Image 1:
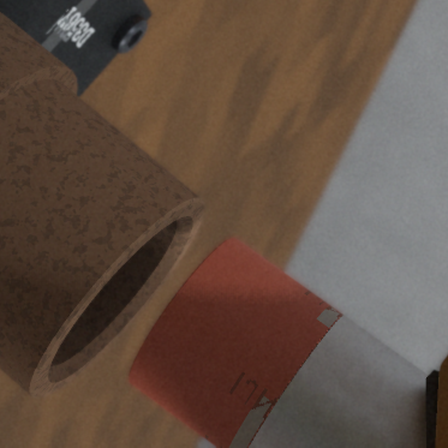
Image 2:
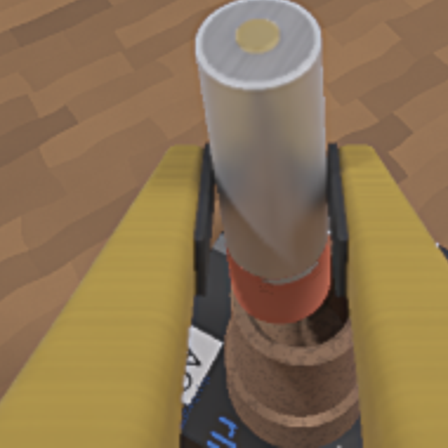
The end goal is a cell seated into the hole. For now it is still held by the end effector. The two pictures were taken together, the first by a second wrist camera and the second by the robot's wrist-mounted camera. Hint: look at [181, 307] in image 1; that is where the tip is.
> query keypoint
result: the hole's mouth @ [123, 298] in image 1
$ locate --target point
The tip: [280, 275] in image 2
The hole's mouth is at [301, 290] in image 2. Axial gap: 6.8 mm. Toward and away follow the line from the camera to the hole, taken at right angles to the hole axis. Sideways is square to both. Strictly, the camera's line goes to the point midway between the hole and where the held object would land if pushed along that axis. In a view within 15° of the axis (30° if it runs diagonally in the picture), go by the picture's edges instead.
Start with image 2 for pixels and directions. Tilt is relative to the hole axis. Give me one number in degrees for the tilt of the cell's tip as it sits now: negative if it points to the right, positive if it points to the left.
-4°
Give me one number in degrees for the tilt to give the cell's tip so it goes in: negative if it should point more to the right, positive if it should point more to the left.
+4°
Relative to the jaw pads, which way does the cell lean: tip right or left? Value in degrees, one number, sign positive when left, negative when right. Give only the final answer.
-3
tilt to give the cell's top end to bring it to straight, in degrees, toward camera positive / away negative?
+2°
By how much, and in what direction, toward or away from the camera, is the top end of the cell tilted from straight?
2° away from the camera
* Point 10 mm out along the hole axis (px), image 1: [184, 351]
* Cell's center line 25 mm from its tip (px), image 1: [351, 431]
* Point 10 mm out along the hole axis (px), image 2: [302, 265]
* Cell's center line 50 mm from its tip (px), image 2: [265, 118]
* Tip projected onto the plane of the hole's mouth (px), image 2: [280, 292]
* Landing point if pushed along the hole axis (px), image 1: [139, 272]
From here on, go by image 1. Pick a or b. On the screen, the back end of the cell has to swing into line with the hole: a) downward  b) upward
a
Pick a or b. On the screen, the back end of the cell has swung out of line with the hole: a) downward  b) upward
b
